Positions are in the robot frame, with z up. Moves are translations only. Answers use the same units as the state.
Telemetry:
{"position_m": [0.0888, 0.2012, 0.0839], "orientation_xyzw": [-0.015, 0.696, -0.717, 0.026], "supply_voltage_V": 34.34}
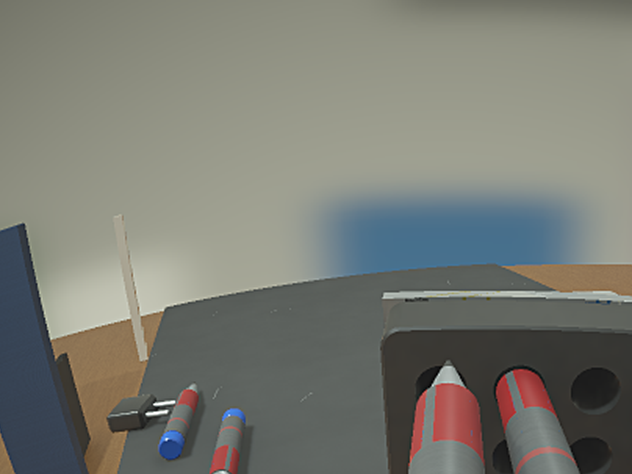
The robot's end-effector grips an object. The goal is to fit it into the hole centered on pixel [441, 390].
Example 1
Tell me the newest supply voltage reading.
34.34 V
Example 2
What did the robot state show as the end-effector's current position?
[0.0888, 0.2012, 0.0839]
